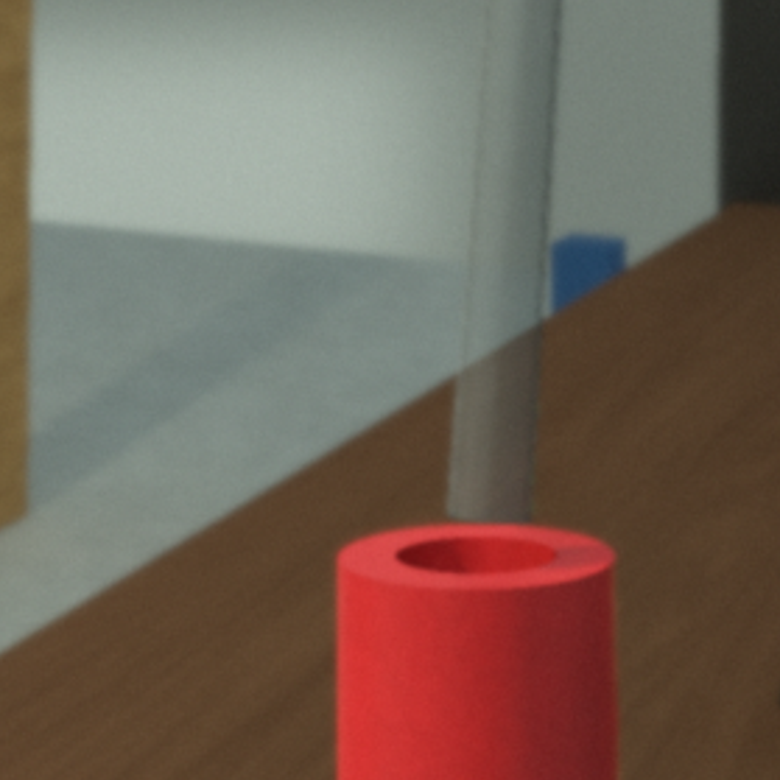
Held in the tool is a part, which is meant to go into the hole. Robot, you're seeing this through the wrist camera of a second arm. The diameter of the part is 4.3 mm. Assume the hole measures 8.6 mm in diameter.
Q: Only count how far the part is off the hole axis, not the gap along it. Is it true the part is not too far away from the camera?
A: Yes
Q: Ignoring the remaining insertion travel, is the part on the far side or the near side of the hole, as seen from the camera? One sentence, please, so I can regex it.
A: It is on the near side.
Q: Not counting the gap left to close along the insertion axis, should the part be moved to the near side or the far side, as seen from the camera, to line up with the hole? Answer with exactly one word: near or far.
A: far
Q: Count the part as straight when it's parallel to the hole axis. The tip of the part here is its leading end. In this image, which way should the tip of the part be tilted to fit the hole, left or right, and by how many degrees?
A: Right, 5 degrees
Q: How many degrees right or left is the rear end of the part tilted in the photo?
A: 5° right.
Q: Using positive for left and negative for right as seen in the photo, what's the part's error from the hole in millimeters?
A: -0.7 mm
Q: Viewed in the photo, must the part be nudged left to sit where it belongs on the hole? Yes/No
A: Yes
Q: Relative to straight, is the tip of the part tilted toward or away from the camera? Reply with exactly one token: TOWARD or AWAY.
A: TOWARD
